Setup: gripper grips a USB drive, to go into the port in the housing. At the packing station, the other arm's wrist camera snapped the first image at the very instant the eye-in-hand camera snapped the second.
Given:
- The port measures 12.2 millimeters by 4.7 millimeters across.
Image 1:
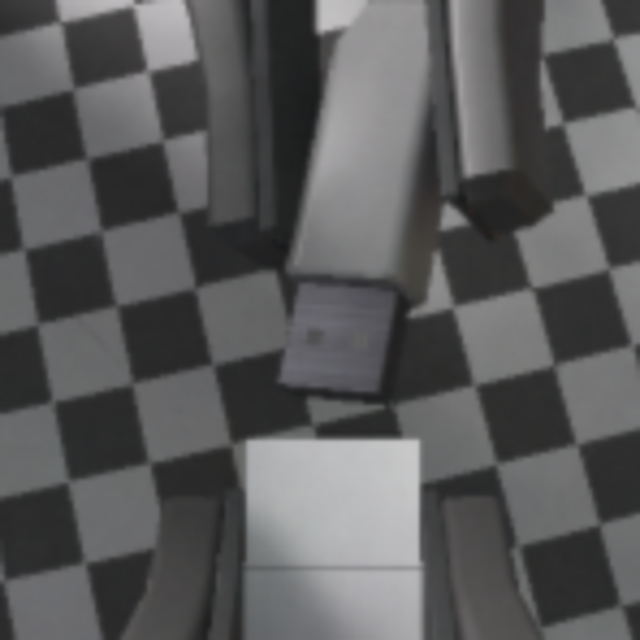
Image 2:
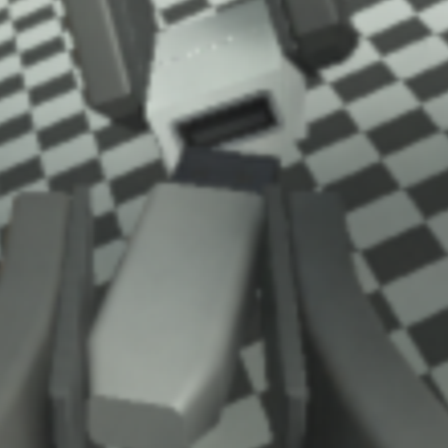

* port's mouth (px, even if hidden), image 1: (332, 449)
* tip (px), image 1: (334, 396)
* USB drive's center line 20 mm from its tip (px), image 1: (369, 223)
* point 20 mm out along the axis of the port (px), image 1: (332, 267)
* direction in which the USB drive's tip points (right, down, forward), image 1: [-0.19, 0.93, -0.31]
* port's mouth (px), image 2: (226, 125)
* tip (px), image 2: (231, 165)
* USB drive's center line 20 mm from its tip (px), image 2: (195, 264)
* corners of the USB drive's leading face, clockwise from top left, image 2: (183, 143), (280, 155), (279, 185), (183, 174)
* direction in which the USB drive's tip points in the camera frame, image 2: [0.25, -0.46, 0.86]
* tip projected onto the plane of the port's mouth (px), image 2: (232, 140)
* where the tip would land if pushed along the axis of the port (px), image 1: (334, 453)

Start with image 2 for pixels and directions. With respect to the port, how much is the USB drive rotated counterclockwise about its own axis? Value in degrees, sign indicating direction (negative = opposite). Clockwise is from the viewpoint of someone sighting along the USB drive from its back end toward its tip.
-22

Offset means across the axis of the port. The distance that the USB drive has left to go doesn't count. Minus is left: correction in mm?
-1 mm

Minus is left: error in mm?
1 mm

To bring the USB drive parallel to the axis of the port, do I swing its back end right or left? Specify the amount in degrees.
10° right

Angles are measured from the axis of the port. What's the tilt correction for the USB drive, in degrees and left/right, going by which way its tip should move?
10° left

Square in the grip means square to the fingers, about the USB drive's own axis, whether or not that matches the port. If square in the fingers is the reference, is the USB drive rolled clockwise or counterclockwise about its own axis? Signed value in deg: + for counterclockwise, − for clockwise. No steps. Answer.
1

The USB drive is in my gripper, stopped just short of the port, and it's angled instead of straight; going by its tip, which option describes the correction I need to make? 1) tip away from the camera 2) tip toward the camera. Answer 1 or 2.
1

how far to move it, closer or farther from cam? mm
closer, 2 mm
